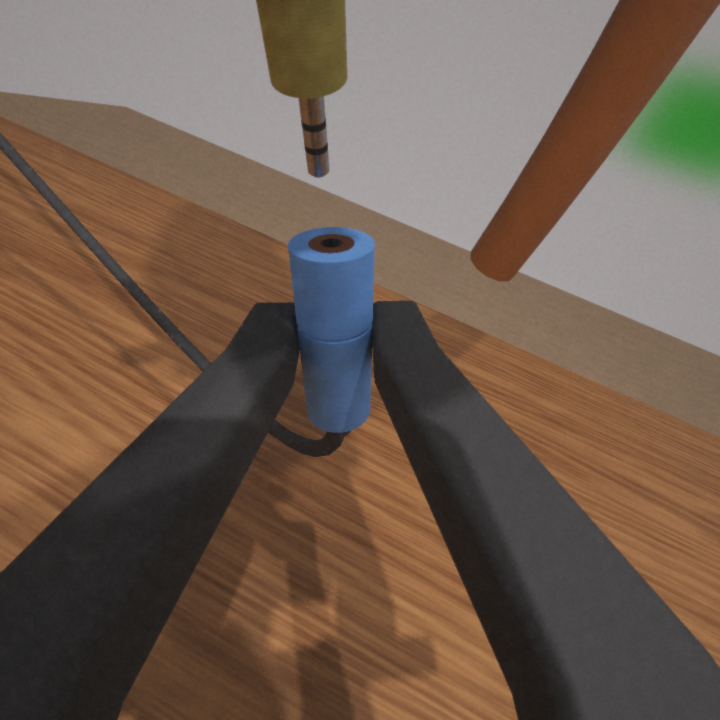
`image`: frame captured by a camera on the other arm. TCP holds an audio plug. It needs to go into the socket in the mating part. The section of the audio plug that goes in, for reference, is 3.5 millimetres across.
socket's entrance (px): (331, 243)
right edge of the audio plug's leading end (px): (326, 172)
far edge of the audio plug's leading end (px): (318, 167)
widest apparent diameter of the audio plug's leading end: 15 px
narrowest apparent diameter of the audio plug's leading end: 10 px
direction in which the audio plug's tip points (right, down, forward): [0.01, 0.49, 0.87]
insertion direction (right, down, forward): [0.00, 0.78, 0.63]
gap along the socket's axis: 0.0105 m
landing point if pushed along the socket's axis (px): (322, 236)

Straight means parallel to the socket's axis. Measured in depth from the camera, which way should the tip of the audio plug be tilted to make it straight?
Toward the camera

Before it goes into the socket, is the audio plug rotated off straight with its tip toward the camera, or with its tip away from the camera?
It's rotated with its tip away from the camera.

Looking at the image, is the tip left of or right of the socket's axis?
left

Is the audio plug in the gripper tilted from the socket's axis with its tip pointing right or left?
right

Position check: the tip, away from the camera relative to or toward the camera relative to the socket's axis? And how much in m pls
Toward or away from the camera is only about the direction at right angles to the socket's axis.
0.0033 m away
